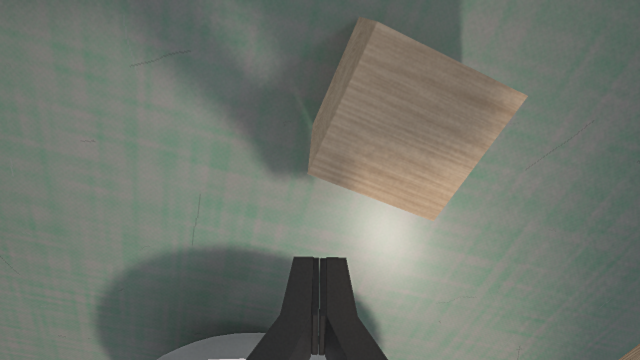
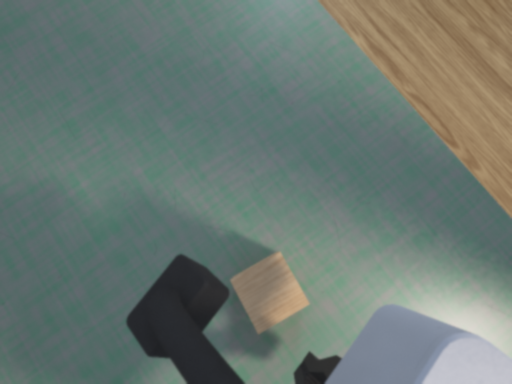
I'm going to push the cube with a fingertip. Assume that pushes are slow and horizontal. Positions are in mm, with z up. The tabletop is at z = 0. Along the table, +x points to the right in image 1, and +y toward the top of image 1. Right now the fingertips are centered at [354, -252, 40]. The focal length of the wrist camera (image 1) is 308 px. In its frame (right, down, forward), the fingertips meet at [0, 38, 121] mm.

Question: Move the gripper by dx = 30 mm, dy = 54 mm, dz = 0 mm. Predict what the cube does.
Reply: It slides, and turns counterclockwise by about 25° (seen from above).

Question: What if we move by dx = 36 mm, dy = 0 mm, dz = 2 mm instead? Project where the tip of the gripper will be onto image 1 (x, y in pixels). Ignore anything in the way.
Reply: [412, 281]

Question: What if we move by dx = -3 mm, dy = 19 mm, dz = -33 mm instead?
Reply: [314, 191]
